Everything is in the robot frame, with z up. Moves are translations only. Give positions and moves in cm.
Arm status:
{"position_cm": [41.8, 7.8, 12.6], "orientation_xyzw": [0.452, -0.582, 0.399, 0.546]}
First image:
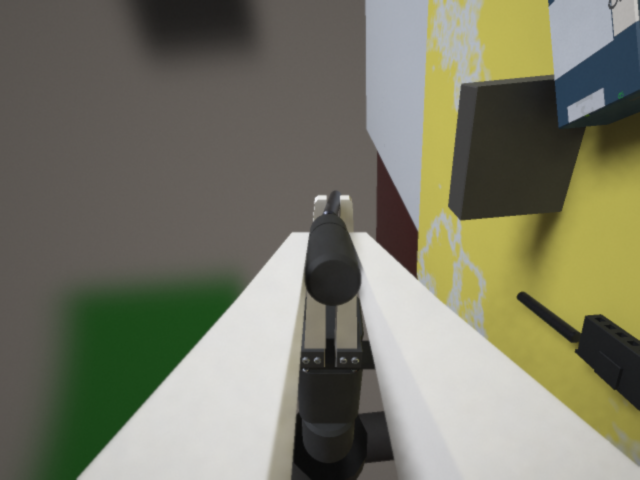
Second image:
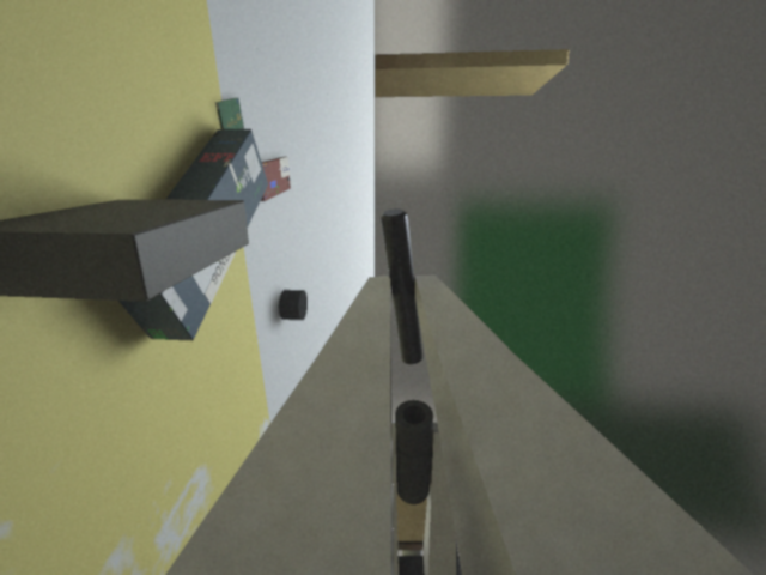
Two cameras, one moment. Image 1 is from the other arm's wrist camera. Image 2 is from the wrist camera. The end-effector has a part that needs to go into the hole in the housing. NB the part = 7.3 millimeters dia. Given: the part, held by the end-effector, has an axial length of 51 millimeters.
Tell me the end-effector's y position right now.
7.8

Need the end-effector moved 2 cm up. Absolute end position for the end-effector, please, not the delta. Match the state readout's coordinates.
[41.8, 7.8, 14.6]

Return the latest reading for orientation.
[0.452, -0.582, 0.399, 0.546]
